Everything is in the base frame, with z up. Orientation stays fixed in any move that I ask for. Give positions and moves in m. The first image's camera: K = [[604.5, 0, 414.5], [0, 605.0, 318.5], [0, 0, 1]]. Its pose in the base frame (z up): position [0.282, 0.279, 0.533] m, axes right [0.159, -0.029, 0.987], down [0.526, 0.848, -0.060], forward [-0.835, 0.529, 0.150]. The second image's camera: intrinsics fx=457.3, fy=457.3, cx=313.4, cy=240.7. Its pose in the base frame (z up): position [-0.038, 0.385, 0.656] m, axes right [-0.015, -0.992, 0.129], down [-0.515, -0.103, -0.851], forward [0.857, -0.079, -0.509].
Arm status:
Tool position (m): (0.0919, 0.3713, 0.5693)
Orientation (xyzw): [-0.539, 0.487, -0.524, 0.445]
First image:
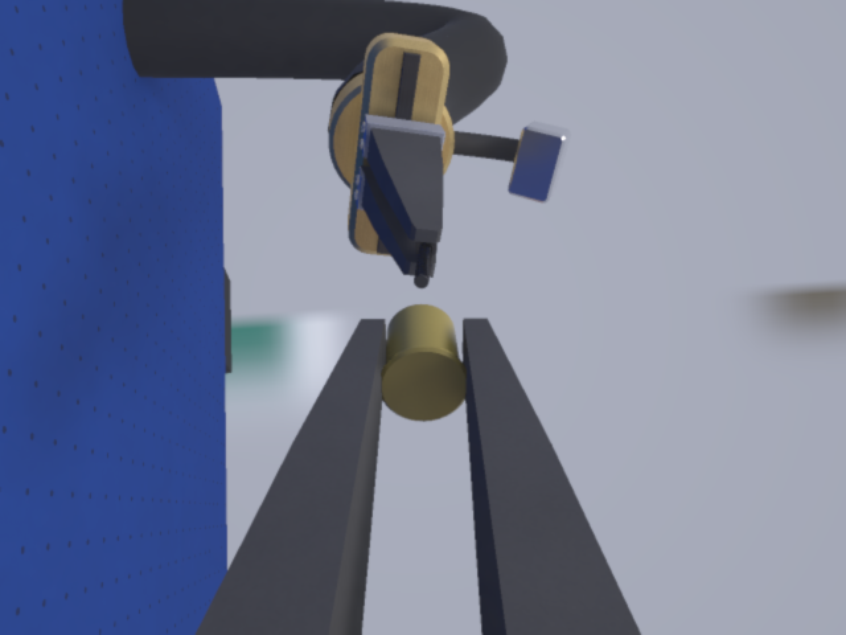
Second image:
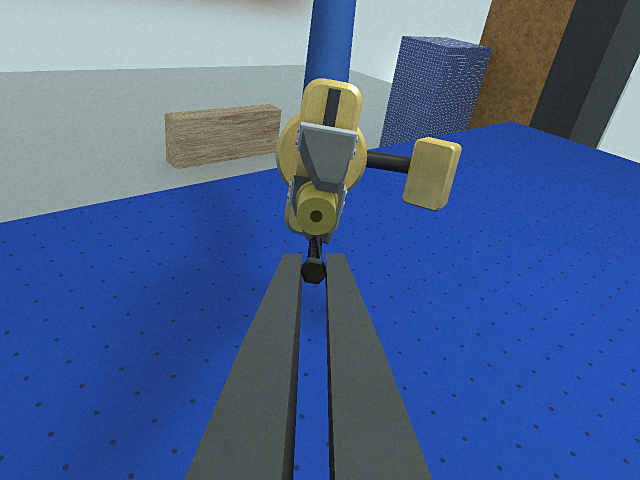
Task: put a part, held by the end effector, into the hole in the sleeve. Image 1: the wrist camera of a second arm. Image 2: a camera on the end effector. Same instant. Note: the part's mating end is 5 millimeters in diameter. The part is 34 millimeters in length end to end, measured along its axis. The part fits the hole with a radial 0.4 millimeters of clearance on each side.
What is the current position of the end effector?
(0.0919, 0.3713, 0.5693)
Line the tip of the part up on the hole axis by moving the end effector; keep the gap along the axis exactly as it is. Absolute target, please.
(0.0917, 0.3712, 0.5681)
